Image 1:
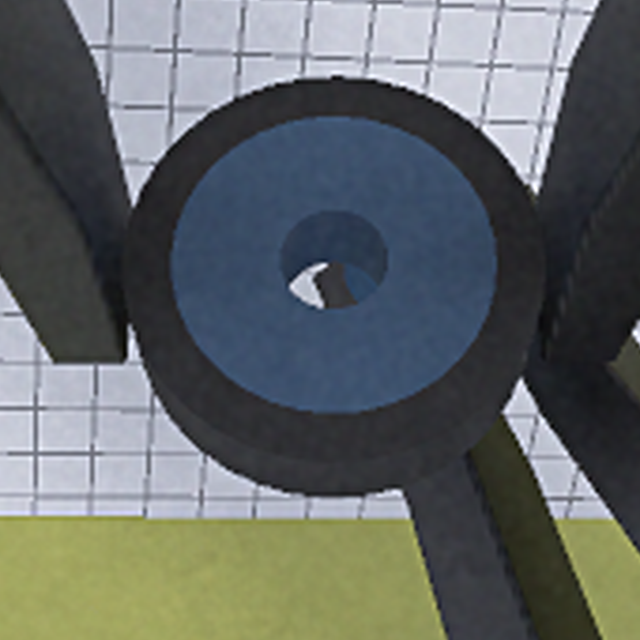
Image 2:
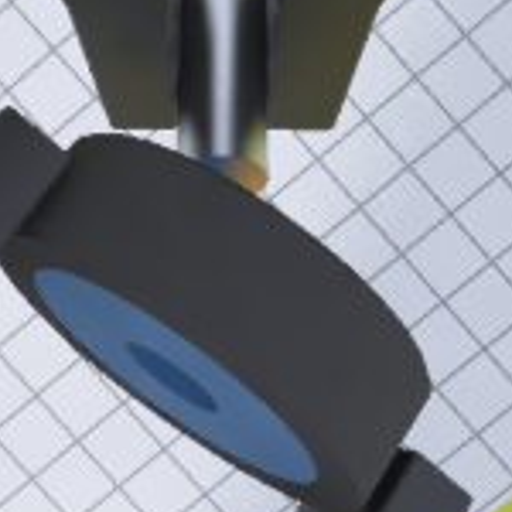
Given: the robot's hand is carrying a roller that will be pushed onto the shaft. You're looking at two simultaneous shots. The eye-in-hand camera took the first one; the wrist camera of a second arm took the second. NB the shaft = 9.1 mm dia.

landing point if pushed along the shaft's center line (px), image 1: [381, 307]
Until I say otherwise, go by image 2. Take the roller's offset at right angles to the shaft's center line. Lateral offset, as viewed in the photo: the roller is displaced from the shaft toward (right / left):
Right
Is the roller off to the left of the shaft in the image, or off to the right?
It's off to the right.
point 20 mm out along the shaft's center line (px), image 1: [293, 264]
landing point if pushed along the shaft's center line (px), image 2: [247, 161]
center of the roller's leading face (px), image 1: [334, 308]
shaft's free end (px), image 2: [222, 179]
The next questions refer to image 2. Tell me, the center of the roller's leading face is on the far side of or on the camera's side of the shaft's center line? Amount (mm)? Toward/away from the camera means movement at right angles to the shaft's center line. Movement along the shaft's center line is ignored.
3.4 mm to the camera's side
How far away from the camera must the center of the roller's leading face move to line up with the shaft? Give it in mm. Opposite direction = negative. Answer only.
3.4
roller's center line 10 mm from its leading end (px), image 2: [185, 358]
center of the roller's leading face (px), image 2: [247, 269]
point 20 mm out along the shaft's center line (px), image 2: [221, 375]
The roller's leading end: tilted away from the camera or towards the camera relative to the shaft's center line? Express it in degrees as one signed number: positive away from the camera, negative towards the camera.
-6.3
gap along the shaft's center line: 11.2 mm
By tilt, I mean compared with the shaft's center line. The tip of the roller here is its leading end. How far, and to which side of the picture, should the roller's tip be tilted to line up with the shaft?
34.2° to the left
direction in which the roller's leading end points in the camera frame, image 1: [0.00, 0.43, 0.90]
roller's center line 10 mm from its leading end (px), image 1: [334, 267]
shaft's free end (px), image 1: [382, 268]
